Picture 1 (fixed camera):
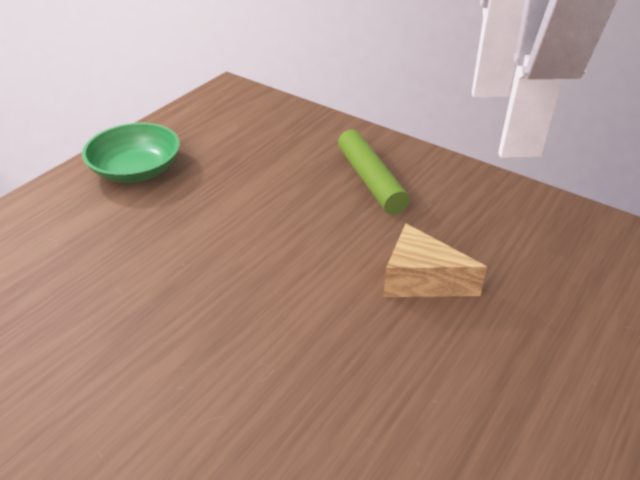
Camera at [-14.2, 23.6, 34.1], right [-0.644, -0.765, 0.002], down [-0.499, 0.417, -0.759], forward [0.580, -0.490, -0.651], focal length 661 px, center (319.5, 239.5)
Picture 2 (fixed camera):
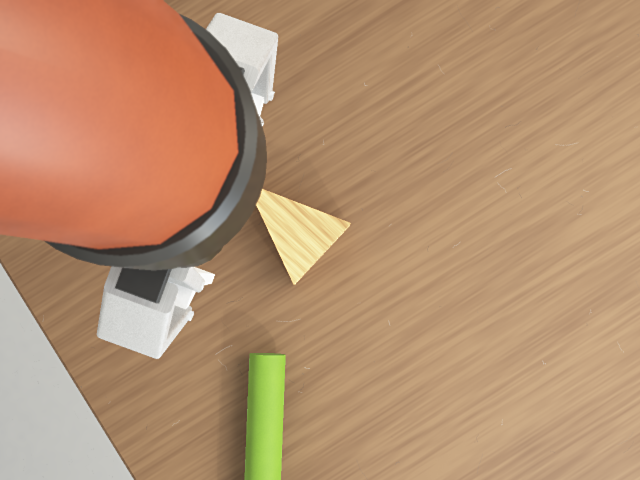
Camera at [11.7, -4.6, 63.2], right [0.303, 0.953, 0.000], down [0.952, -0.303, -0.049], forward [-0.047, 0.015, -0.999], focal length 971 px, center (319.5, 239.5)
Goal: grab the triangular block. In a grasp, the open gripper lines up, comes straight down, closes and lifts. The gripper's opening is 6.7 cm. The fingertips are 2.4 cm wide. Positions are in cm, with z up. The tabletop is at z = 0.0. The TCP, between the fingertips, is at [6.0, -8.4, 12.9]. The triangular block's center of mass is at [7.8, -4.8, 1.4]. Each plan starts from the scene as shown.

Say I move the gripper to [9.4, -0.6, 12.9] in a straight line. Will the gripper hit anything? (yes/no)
no

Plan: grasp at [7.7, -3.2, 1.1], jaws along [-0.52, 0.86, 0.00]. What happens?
A finger hits the triangular block on the way in.
